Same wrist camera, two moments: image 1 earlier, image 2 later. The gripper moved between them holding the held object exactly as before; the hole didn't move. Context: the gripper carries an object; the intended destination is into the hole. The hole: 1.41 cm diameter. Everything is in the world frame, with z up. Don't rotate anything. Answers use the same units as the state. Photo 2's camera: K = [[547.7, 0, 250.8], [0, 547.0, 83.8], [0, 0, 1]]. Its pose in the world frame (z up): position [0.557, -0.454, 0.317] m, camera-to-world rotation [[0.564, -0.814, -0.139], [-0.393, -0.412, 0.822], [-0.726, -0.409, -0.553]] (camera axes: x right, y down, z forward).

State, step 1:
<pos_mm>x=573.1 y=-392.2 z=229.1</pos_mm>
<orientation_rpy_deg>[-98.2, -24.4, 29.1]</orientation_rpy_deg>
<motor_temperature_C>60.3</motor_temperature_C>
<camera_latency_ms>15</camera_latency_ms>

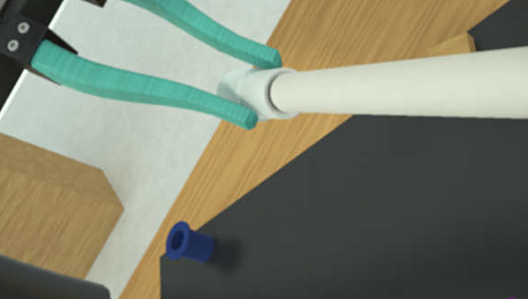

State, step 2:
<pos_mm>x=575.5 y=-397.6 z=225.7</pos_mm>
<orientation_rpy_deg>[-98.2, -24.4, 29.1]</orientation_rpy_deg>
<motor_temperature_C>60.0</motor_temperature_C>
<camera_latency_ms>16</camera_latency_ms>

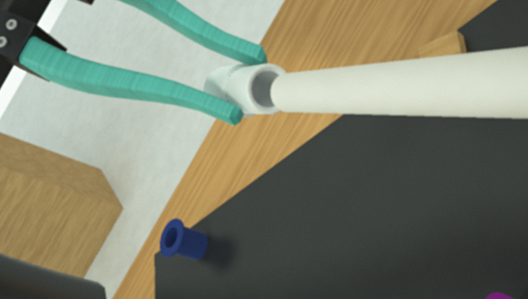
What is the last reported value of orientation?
[-98.2, -24.4, 29.1]

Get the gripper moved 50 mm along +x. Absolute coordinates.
x=625.5 y=-397.6 z=225.7

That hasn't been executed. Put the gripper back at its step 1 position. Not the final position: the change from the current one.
x=-2.4 y=5.4 z=3.4
